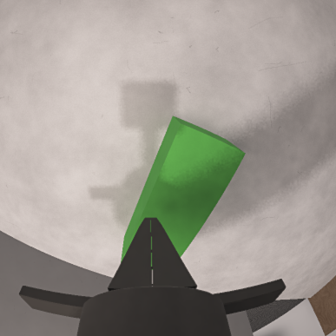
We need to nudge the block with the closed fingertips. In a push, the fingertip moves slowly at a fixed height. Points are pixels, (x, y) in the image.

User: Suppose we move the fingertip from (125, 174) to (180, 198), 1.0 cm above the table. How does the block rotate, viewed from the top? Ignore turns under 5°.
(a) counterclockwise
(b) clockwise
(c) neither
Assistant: b
